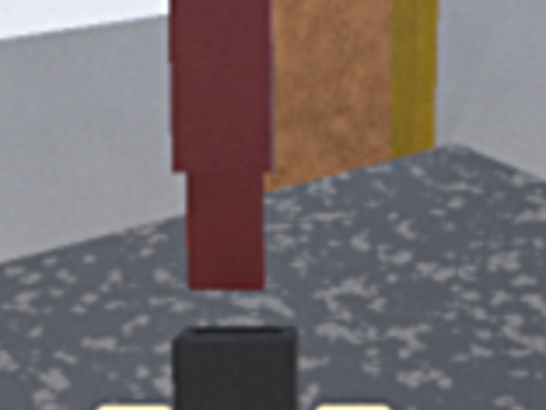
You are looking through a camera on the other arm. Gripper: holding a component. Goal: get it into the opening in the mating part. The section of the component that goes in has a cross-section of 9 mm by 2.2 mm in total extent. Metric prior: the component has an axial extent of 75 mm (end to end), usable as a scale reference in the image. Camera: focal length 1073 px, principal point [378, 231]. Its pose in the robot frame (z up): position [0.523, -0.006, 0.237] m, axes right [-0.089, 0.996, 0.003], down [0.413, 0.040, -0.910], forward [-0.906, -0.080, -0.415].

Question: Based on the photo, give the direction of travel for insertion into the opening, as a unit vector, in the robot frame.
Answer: [0.31, 0.03, -0.95]
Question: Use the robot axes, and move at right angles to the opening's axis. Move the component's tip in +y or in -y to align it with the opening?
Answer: +y
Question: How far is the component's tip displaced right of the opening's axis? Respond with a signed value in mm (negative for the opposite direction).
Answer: -1
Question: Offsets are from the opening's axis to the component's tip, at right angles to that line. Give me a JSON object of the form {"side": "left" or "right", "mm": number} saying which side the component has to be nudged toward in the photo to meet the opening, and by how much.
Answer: {"side": "right", "mm": 1}
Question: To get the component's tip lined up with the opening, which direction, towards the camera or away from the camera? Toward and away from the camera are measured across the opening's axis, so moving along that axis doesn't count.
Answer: Towards
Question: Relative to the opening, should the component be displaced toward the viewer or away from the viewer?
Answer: Toward the viewer
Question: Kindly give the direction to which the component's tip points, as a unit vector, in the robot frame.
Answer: [0.31, 0.03, -0.95]
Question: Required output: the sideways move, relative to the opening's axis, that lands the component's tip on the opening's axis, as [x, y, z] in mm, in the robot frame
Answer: [6.2, 2.6, 2.1]
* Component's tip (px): [226, 289]
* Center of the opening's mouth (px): [236, 331]
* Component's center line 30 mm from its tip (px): [221, 23]
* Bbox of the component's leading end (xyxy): [188, 287, 264, 291]
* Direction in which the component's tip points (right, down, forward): [0.00, 0.99, 0.12]
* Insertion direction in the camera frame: [0.00, 0.99, 0.11]
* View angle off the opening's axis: 78 degrees
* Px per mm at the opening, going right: 9.3
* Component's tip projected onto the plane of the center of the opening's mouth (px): [227, 319]
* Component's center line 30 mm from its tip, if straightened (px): [222, 23]
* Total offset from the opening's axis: 7 mm
